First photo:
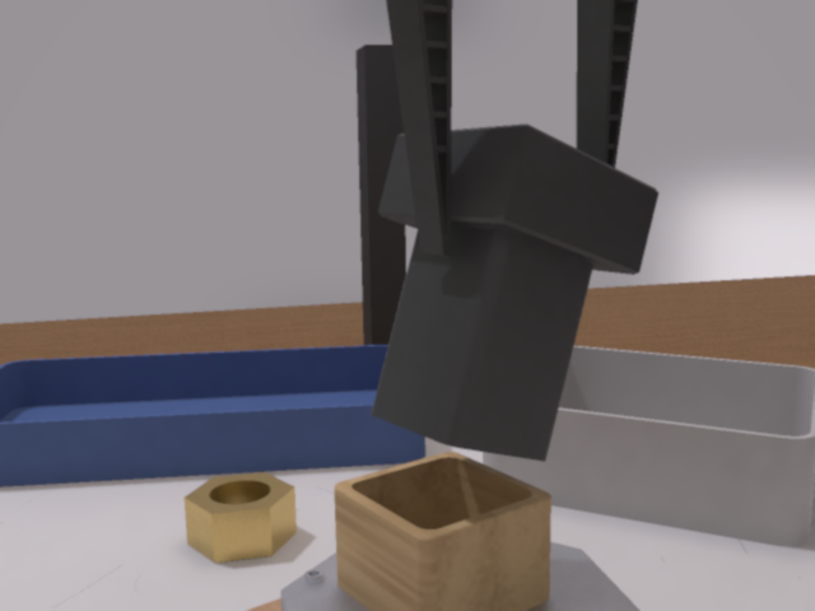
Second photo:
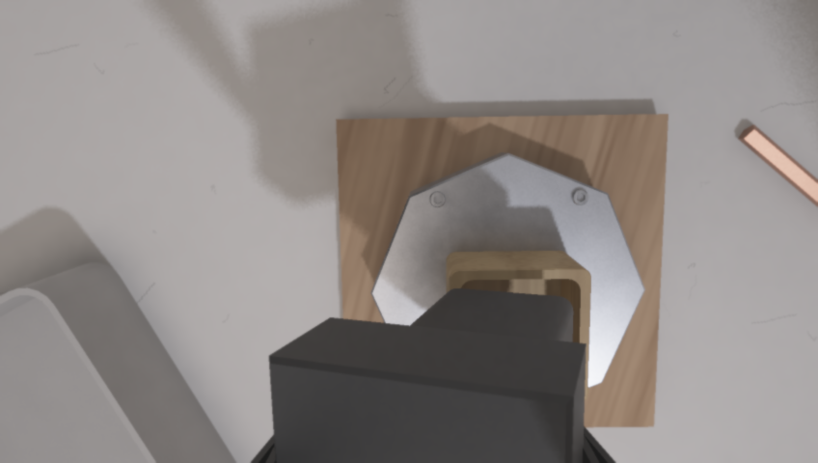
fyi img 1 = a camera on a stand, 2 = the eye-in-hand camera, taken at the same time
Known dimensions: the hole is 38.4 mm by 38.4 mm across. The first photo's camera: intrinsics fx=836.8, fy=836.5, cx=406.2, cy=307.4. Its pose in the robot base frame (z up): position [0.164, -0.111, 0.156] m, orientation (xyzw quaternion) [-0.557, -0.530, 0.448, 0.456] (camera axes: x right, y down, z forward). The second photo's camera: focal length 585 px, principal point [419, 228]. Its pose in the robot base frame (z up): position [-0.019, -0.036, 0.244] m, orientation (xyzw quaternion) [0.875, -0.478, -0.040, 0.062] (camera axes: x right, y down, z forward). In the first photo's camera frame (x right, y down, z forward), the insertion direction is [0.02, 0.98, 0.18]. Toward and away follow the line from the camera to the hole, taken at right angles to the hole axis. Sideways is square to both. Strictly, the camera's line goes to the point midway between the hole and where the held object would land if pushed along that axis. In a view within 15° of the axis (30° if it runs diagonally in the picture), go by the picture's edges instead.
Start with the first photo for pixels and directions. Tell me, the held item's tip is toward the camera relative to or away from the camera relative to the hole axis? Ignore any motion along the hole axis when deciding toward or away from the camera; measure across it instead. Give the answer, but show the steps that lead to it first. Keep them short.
The first photo: tip at [457, 437], hole at [440, 489]
The second photo: tip at [506, 354], hole at [519, 337]
Let g be the gap along the axis, d the offset away from the first photo's camera, and s the offset to the right in the first photo
s ≈ 4.7 mm
In the first photo it looks 14.3 mm out along the axis: 0.92 g + 0.39 d = 14.3
In the second photo it looks -5.7 mm across the axis (right is positive): -0.89 d - 0.45 s = -5.7
Solving: g = 13.8 mm, d = 4.0 mm
Answer: Away

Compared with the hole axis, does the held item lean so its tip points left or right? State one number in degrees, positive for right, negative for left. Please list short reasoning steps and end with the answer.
Tip at [457, 437]
50 mm back along its center line: [499, 265]
If it were straight, that would be at [456, 260]
The difference has a component of 45.3 px right
At about 3.63 px/mm, that's 45.3 / 3.63 = 12.5 mm
Its tail end leans asin(12.5 / 50) = 14° that way, so its tip points left
Answer: -14

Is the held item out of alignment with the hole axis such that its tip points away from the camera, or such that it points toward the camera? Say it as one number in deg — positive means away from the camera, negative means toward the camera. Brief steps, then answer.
If it were straight, the held item would be seen about 71° from end-on
It's seen about 84° from end-on
Its tail end leans 84 - 71 = 13° away from the camera, so its tip points toward the camera
Answer: -13
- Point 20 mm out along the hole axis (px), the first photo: [439, 421]
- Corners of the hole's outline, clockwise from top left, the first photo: [345, 484], [451, 455], [539, 494], [427, 532]
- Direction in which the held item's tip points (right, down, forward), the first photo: [-0.24, 0.97, -0.03]
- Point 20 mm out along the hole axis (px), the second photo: [530, 360]
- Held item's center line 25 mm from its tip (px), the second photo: [486, 388]
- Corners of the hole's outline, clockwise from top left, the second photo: [459, 280], [581, 278], [578, 393], [460, 394]
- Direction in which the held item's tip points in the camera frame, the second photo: [0.34, -0.16, 0.93]
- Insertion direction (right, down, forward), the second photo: [0.01, -0.15, 0.99]
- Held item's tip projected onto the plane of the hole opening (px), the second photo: [500, 338]
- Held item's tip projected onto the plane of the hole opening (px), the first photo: [457, 484]

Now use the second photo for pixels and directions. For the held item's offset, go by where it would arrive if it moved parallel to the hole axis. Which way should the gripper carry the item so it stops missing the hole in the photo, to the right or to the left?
It should carry it to the right.
